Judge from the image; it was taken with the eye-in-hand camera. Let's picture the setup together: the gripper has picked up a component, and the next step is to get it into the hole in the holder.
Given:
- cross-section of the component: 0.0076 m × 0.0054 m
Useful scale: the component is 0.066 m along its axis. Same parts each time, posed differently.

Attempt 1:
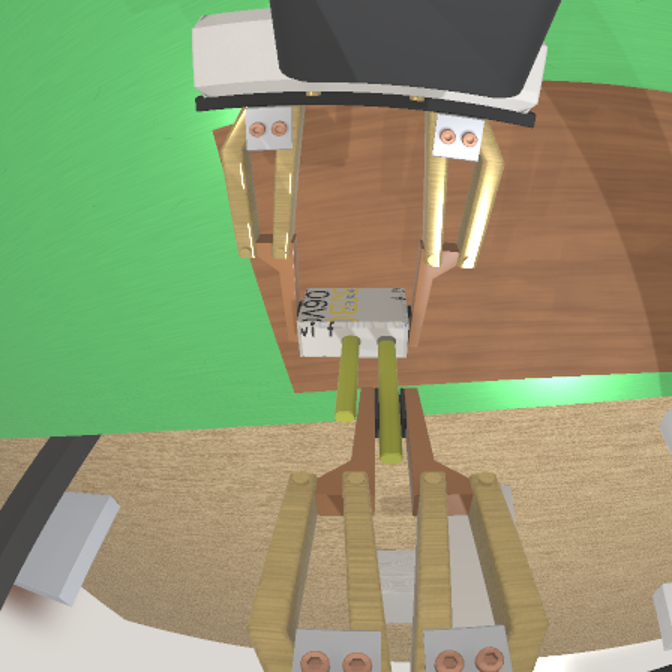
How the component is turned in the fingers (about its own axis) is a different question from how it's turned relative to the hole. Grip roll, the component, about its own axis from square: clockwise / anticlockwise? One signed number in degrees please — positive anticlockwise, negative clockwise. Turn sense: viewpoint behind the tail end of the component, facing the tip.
0
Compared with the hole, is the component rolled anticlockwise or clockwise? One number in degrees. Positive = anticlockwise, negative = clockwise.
0
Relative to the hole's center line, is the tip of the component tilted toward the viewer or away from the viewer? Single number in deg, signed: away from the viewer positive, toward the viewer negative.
0
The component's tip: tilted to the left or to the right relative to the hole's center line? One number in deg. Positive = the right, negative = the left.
0
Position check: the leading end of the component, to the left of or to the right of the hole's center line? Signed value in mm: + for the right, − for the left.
0
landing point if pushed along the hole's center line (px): (386, 341)

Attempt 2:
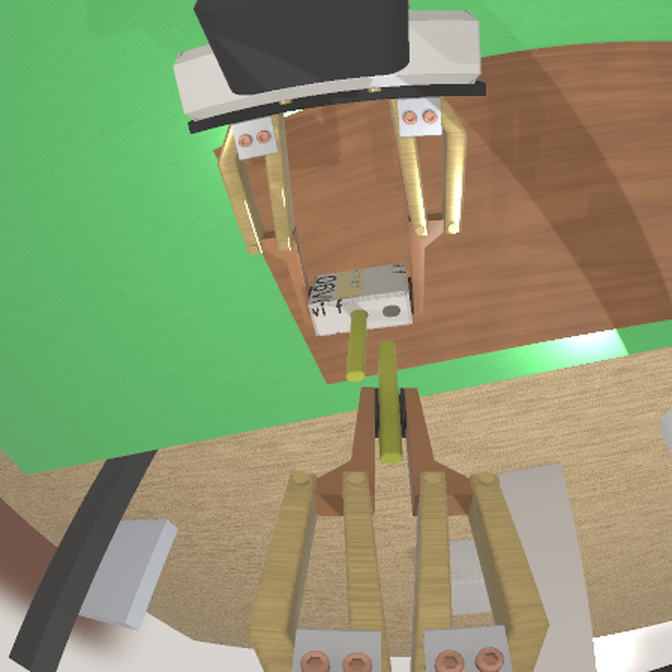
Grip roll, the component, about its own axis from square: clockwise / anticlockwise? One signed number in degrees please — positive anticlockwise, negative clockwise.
0
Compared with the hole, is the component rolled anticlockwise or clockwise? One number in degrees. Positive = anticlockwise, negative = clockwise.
-9
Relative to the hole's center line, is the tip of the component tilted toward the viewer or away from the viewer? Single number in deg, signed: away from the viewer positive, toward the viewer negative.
0
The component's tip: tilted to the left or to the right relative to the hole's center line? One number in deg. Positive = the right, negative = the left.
0
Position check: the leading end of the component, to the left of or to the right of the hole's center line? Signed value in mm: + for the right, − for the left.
-3
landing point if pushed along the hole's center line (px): (385, 316)

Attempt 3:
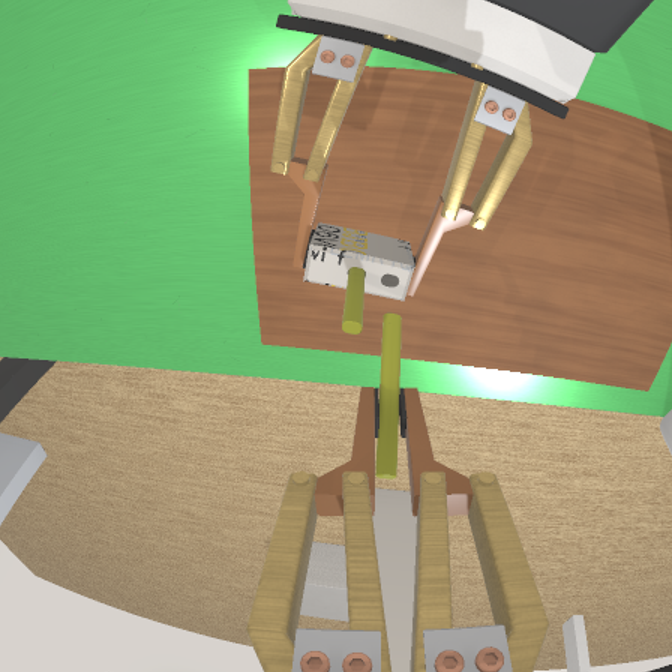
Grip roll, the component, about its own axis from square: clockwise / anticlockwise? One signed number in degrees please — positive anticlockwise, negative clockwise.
-16
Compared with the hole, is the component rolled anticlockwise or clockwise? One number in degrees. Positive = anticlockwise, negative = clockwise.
-4
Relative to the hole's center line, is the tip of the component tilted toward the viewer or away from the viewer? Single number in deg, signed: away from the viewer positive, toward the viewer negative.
-28
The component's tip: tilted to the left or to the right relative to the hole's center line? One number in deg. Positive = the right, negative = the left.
+5
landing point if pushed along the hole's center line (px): (390, 285)

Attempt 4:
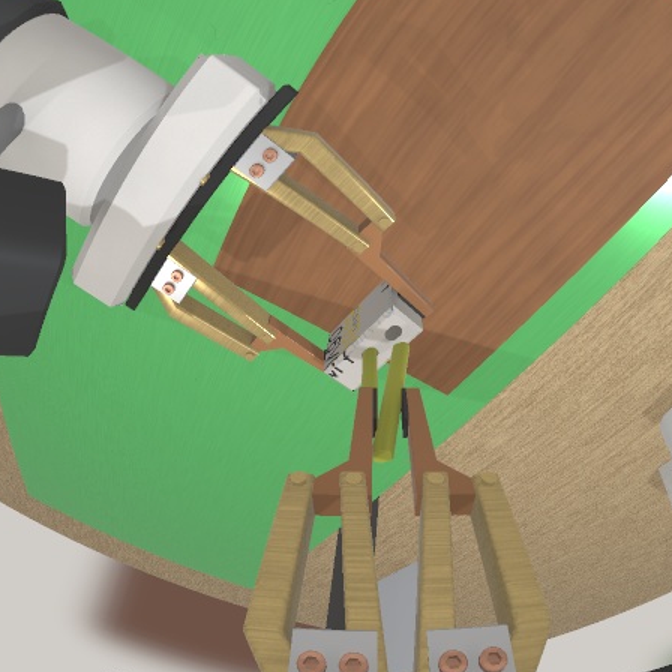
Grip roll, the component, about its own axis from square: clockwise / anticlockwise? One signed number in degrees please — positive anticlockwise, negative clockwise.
+26
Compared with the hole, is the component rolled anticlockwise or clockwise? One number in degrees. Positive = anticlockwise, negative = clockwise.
-23
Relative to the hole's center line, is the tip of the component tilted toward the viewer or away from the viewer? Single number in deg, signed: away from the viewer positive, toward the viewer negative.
+2
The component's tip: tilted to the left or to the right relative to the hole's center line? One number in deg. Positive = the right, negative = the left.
+8
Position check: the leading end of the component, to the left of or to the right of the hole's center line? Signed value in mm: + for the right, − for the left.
+3
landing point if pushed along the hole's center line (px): (400, 338)

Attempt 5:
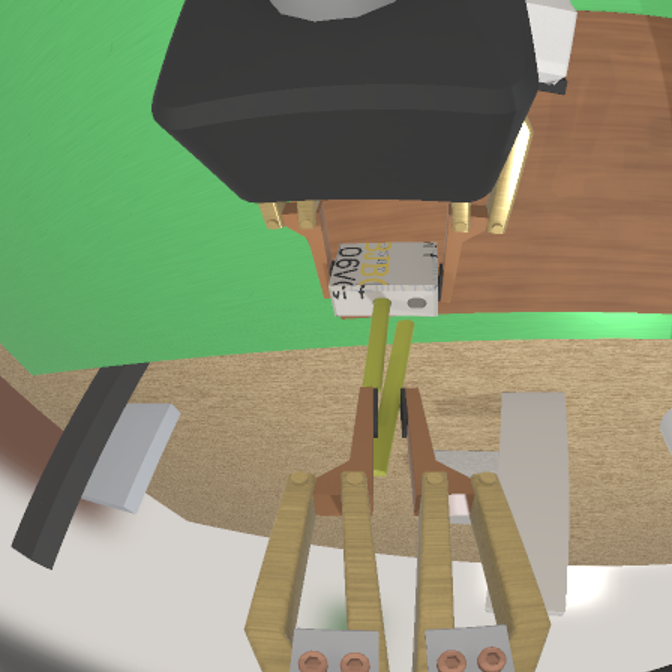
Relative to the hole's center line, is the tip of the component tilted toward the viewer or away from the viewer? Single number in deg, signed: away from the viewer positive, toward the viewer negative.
-7
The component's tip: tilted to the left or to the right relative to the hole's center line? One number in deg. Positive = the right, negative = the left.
+6
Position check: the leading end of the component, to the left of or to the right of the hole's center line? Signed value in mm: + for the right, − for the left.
-4
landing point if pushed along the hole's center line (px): (407, 295)

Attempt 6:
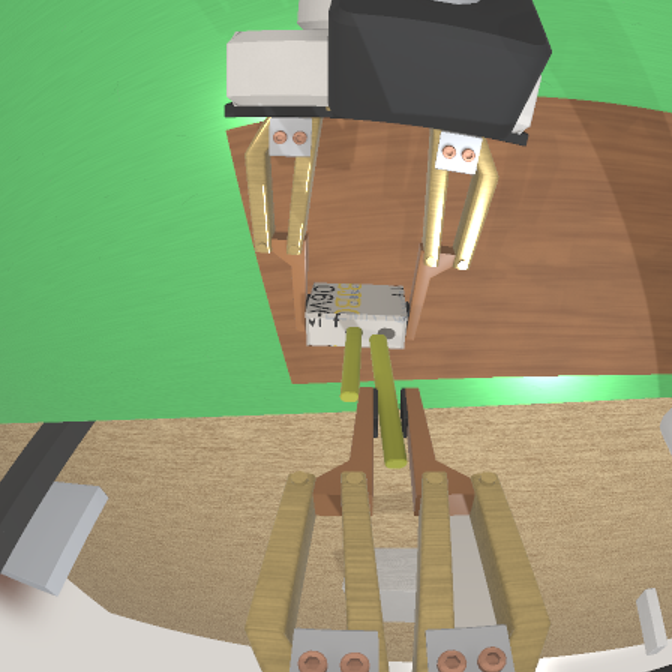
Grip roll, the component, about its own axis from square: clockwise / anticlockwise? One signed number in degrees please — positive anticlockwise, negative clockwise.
-6
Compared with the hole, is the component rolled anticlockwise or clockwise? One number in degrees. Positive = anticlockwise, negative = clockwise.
-4
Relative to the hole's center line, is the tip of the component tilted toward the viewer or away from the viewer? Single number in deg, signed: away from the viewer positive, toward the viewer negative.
-6
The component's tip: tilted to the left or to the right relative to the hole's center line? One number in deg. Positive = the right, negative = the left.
-5
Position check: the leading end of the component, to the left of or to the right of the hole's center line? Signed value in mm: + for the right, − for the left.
-4
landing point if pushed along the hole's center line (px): (377, 314)

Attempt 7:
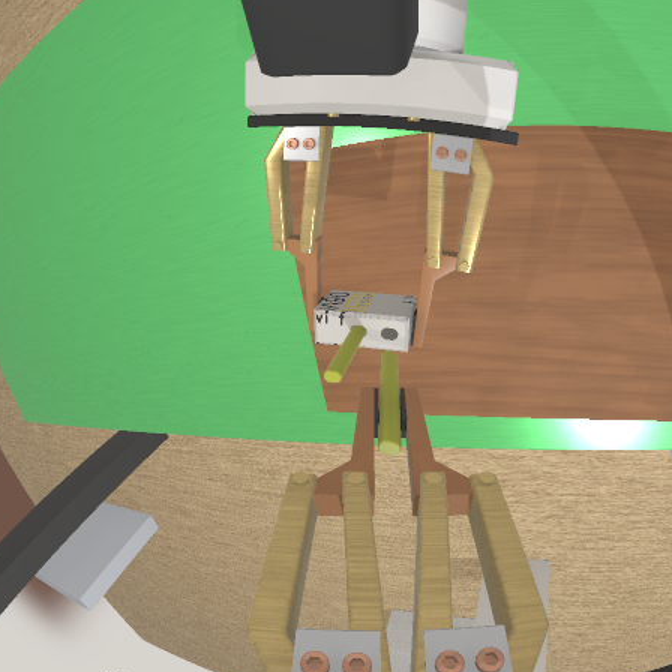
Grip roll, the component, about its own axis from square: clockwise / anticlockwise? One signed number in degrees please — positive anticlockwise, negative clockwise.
-19
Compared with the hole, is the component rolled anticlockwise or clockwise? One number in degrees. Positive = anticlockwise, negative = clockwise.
-18
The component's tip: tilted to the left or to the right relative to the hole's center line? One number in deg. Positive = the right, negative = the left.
-8
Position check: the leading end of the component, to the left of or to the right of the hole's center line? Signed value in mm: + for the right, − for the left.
+4
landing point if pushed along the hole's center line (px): (397, 334)

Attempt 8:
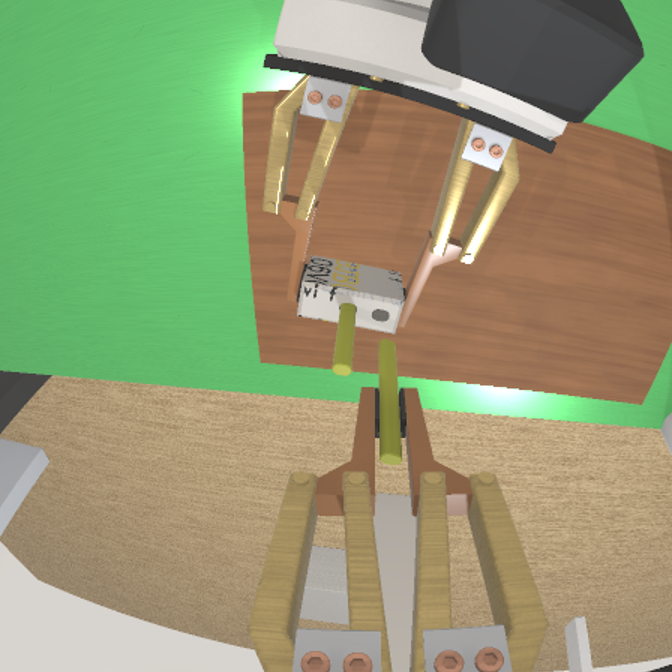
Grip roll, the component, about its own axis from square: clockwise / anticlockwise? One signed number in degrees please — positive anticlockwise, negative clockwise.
-20
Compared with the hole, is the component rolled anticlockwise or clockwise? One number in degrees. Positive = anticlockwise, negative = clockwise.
-8
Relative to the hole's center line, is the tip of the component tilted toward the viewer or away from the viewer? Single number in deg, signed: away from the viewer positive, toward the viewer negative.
-1
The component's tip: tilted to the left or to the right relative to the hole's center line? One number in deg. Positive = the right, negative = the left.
0
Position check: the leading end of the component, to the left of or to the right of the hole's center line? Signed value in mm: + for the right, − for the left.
+2
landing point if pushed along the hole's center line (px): (385, 319)
